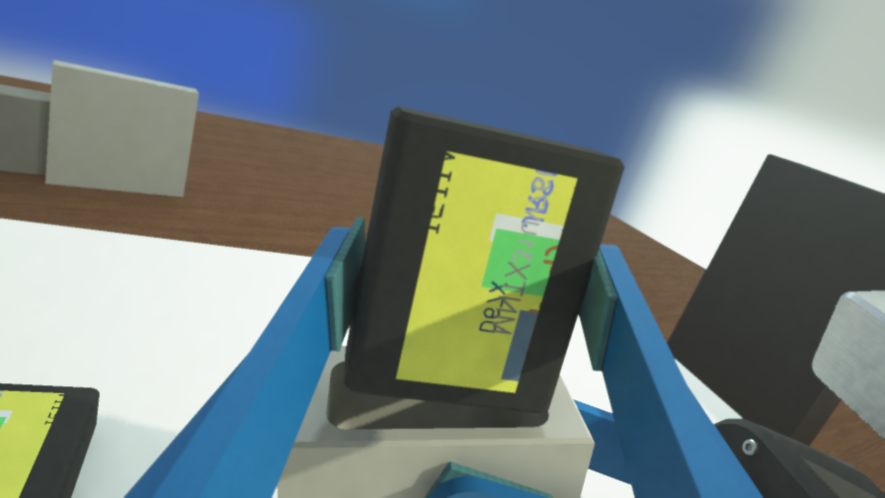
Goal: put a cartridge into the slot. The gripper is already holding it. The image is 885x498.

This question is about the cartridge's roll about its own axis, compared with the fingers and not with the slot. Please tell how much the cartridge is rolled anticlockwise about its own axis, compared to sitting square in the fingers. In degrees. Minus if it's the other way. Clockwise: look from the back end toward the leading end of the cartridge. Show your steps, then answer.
Across its leading end, its midline runs from (349, 370) to (532, 392)
Square in the fingers, that would run from (351, 360) to (536, 403)
So it's rolled about 13° anticlockwise
Answer: 13
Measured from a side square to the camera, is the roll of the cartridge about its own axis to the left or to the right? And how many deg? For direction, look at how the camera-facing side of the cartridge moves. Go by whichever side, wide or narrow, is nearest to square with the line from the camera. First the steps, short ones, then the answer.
Across its leading end, its midline runs from (349, 370) to (532, 392)
Square to the camera, that would run from (353, 357) to (537, 406)
So it's rolled about 16° to the right
Answer: Right, 16°
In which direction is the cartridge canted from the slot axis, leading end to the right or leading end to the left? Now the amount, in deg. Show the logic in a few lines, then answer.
Leading end at (444, 381)
50 mm back along its center line: (499, 160)
If it were straight, that would be at (468, 161)
The difference has a component of 31.6 px to the right
At about 5.25 px/mm, that's 31.6 / 5.25 = 6.0 mm
Its back end leans asin(6.0 / 50) = 7° that way, so its leading end points to the left
Answer: Left, 7°
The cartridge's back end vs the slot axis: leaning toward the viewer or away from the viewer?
Away
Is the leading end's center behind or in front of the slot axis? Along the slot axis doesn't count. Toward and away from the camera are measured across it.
In front
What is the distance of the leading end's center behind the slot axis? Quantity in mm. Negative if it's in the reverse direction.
-2.7
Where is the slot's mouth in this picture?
(437, 391)
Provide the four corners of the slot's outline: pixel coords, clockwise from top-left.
(332, 359), (527, 360), (554, 427), (324, 429)
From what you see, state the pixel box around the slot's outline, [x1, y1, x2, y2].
[324, 359, 554, 429]
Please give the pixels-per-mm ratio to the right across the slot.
4.4
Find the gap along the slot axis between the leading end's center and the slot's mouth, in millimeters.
5.0 mm
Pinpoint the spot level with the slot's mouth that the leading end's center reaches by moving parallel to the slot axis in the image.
(442, 399)
